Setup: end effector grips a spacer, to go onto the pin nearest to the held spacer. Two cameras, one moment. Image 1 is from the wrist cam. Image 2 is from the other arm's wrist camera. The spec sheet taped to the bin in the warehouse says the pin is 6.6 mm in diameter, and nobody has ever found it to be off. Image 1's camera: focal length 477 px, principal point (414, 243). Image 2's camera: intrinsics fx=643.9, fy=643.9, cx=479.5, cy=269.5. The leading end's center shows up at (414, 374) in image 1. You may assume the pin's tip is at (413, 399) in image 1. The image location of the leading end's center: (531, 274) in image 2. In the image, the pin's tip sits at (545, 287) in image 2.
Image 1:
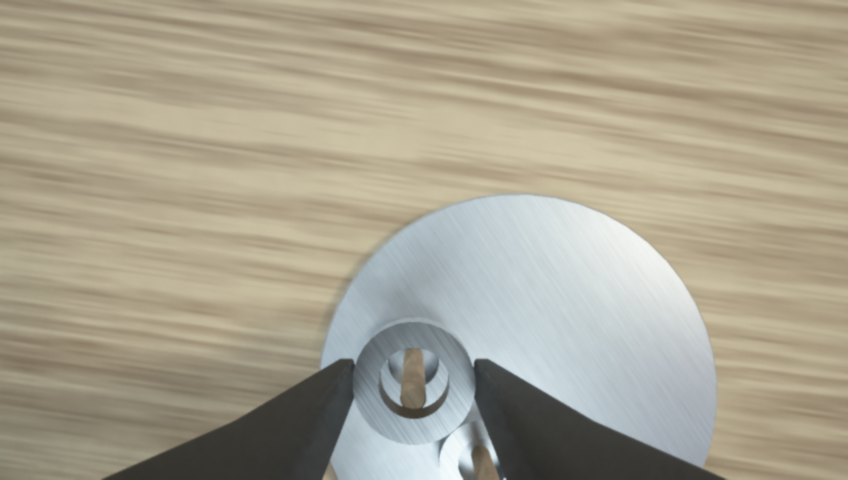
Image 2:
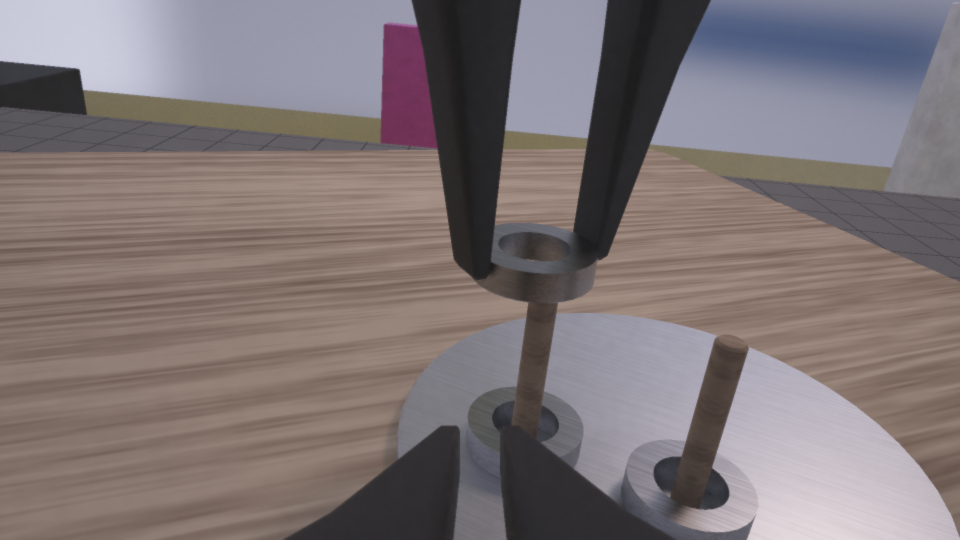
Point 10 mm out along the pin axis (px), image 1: (413, 413)
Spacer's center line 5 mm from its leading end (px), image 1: (414, 380)
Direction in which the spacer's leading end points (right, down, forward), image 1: [0.02, 0.00, 1.00]
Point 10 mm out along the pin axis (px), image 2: (551, 246)
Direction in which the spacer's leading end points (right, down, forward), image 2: [-0.07, 0.90, 0.42]
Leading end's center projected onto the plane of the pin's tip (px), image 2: (531, 276)
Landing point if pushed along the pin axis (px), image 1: (414, 374)
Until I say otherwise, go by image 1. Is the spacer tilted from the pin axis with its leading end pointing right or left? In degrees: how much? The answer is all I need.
Right, 1°
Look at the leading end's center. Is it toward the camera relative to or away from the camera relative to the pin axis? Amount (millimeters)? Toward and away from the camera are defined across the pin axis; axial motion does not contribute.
Toward, 6 mm
